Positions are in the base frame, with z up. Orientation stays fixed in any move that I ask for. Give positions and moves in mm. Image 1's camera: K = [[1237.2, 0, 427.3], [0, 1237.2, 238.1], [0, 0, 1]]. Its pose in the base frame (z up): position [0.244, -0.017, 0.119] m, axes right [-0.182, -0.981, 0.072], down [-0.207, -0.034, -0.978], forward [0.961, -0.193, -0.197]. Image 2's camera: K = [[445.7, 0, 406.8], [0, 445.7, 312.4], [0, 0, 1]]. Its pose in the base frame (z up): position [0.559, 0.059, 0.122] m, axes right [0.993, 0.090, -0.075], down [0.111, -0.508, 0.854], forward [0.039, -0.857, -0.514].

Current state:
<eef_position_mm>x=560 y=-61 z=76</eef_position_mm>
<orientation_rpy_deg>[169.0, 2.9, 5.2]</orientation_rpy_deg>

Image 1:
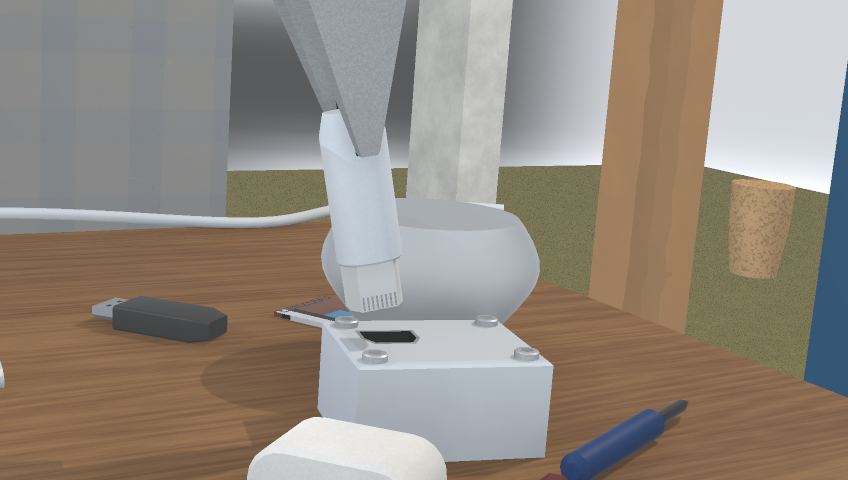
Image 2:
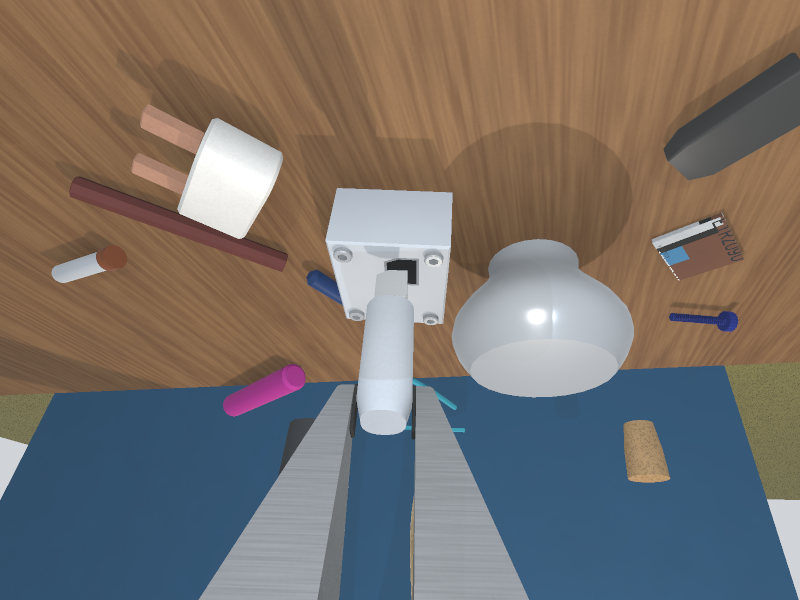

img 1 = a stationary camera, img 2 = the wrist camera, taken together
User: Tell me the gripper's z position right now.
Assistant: 76 mm
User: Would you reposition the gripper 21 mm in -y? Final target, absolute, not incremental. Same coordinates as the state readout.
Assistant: x=560 y=-82 z=76
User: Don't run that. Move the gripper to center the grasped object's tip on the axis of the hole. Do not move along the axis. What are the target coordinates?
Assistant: x=563 y=-66 z=76
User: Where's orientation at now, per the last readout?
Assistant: [169.0, 2.9, 5.2]
